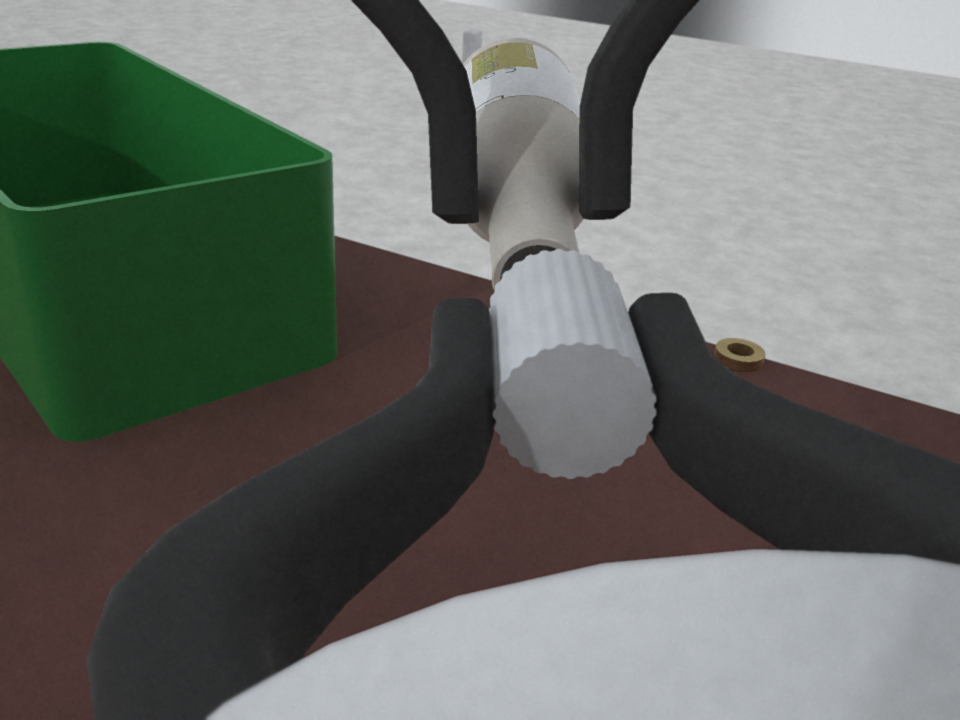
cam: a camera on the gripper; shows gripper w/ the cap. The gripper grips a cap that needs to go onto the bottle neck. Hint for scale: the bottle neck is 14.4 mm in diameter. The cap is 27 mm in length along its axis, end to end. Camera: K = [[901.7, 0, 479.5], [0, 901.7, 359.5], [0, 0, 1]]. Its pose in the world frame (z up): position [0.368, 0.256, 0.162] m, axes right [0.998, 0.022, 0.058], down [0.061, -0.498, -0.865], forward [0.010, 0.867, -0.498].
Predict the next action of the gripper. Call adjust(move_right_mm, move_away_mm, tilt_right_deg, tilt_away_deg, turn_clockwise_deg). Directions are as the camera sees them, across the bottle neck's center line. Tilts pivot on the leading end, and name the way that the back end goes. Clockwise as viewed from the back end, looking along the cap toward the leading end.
adjust(-2.0, 0.9, -1, 4, 0)
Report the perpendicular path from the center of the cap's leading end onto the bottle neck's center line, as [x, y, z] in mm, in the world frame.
[-1.7, 0.0, -1.4]
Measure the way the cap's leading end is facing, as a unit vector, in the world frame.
[-0.03, 1.00, 0.00]
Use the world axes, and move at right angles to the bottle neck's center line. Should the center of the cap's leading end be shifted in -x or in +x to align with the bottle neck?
-x
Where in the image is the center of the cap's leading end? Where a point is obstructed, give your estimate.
(555, 311)
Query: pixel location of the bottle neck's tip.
(537, 278)
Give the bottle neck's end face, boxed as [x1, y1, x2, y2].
[492, 237, 583, 317]
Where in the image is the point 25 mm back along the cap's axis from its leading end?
(573, 405)
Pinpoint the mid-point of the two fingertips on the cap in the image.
(558, 331)
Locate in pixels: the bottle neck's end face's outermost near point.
(531, 238)
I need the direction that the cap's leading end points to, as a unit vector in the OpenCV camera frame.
[-0.01, -0.50, 0.86]
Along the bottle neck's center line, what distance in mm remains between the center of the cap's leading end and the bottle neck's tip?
11.8 mm
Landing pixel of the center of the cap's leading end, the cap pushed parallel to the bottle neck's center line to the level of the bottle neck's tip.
(549, 271)
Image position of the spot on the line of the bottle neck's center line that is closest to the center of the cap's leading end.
(543, 318)
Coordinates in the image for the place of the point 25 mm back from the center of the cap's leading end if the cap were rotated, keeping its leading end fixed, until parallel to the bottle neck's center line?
(573, 418)
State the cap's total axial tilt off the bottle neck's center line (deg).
4 degrees
